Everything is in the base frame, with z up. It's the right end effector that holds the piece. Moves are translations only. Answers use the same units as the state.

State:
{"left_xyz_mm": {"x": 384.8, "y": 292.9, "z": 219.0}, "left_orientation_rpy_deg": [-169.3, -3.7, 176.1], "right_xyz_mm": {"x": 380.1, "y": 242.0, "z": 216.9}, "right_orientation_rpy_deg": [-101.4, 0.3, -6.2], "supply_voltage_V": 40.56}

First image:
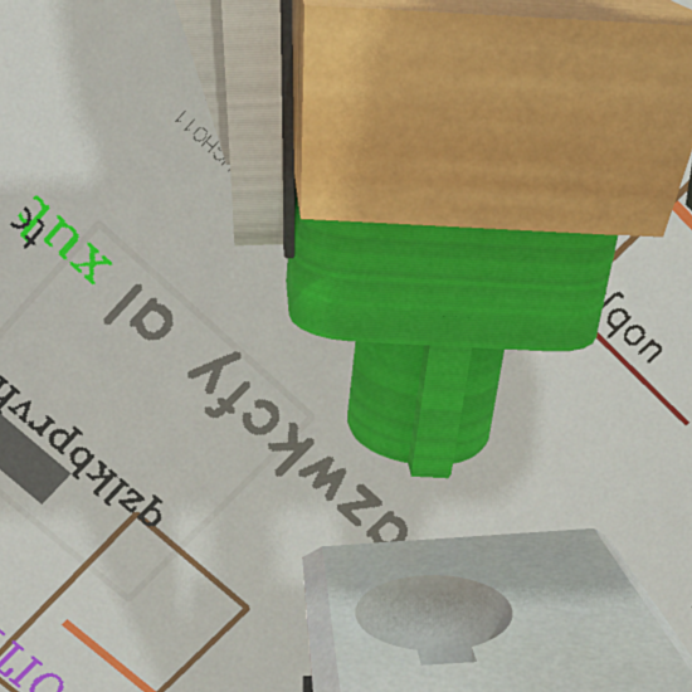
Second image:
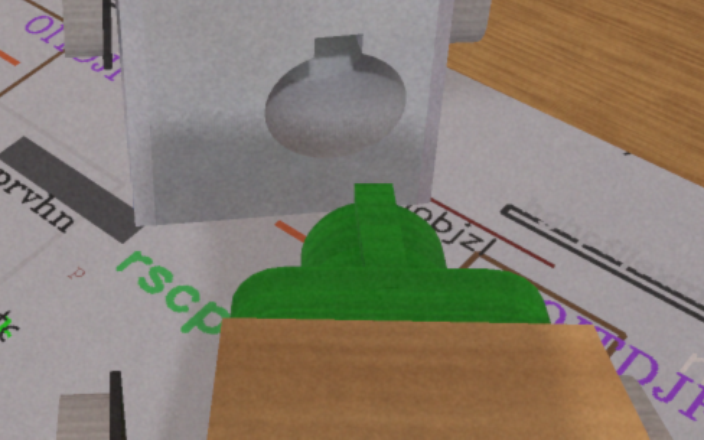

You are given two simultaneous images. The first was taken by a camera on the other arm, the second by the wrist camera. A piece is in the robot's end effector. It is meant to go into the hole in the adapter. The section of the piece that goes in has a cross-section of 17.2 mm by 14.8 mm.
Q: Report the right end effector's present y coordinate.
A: 242.0
